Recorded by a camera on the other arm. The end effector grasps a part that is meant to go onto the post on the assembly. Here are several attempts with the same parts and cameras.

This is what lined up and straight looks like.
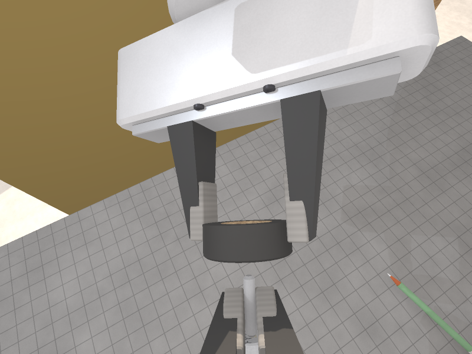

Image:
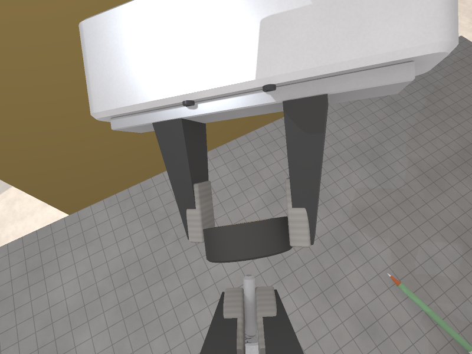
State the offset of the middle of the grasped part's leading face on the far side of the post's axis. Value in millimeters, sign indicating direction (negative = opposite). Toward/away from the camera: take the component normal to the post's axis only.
1.7

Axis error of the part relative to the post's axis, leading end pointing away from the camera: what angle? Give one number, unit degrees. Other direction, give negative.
-3
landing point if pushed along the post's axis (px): (251, 274)
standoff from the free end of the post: 8.8 mm

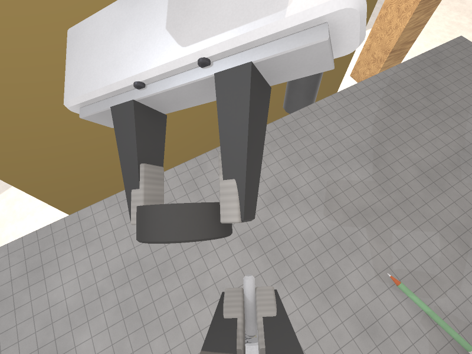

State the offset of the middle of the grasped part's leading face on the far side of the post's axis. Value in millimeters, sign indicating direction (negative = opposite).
-3.1

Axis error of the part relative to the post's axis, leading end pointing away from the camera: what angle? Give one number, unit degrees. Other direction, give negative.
0
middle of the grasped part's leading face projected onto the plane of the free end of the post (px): (187, 282)
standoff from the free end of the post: 17.6 mm

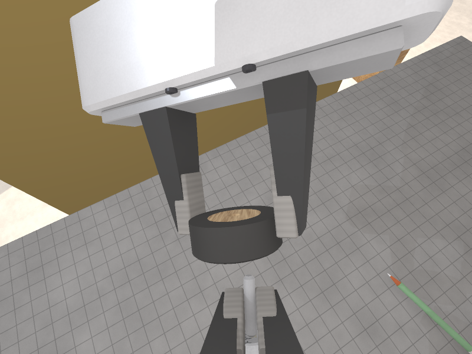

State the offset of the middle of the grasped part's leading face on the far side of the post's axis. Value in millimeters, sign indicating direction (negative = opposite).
-2.1

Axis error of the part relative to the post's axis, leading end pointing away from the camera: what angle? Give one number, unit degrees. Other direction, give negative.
11
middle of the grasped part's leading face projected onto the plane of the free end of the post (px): (238, 277)
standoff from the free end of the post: 12.8 mm

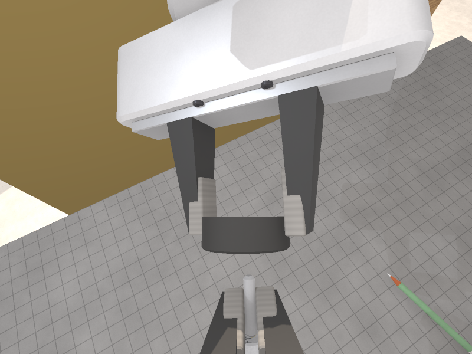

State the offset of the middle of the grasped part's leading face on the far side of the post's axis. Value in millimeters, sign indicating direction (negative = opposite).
1.0

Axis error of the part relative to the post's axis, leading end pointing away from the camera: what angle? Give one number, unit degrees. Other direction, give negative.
-2
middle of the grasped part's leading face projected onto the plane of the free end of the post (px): (246, 274)
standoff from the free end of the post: 11.4 mm
